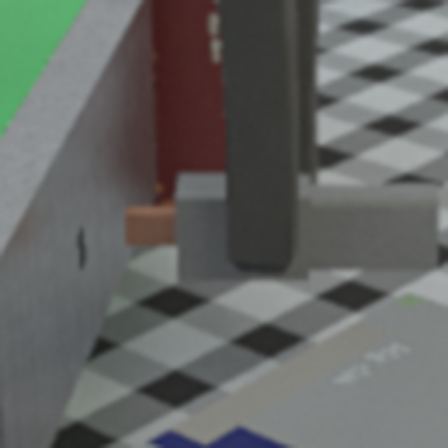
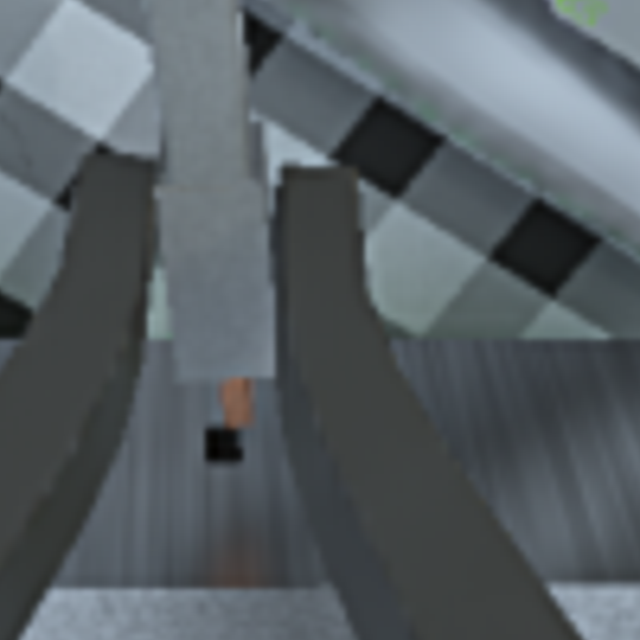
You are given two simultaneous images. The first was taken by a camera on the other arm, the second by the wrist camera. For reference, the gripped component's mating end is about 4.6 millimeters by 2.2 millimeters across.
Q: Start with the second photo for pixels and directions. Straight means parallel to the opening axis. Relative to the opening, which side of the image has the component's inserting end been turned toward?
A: Right

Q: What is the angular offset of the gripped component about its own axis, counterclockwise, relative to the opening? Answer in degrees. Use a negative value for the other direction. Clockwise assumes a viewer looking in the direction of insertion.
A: -2

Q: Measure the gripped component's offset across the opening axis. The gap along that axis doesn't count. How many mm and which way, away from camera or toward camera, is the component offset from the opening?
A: 4 mm toward the camera.

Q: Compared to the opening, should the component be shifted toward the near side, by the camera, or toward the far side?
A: Toward the far side, 4 mm.

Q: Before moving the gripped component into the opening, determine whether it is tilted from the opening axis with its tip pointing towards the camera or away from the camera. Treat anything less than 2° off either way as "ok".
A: ok

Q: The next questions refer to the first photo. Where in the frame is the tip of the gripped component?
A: (125, 226)

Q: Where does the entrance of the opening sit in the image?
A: (81, 248)

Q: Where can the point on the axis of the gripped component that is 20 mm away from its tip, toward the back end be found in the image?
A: (295, 227)

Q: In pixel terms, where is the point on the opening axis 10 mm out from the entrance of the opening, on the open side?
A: (163, 252)

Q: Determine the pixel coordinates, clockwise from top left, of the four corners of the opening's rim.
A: (83, 223), (85, 263), (80, 273), (78, 233)

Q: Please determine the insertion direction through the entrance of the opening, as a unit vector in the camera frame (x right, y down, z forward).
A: [-0.99, -0.04, 0.14]

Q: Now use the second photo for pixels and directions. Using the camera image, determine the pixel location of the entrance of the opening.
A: (223, 444)

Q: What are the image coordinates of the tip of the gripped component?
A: (239, 410)

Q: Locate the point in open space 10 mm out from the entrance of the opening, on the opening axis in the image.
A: (223, 334)

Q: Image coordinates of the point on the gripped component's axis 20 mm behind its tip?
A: (213, 176)

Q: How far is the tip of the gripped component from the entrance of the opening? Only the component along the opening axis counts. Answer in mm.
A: 6 mm

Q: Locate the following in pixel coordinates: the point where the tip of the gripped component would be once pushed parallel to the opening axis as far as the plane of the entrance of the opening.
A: (238, 474)

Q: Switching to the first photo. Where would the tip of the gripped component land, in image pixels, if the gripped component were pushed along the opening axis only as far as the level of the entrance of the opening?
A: (78, 224)
